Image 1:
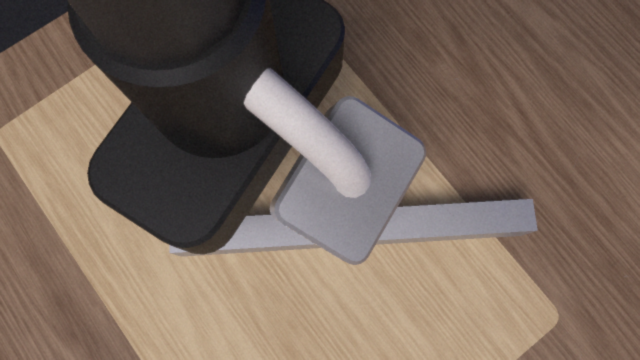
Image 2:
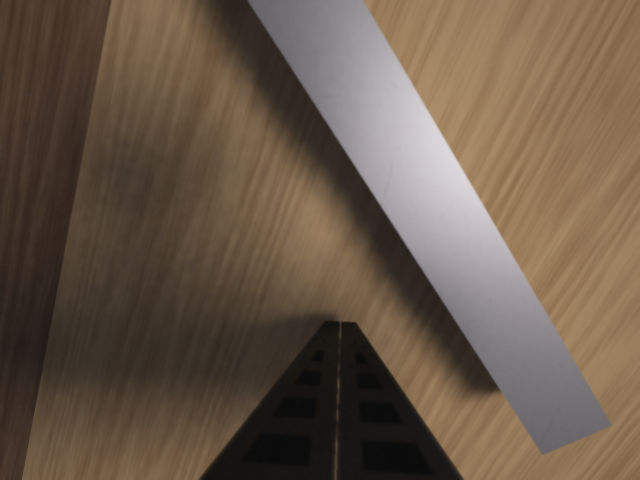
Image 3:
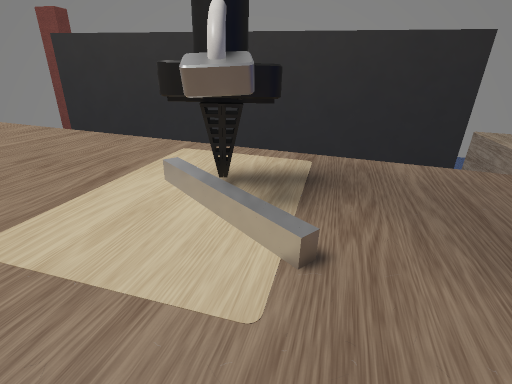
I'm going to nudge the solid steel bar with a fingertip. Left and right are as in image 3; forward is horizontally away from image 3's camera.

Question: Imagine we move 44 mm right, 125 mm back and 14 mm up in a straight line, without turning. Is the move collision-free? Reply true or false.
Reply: false
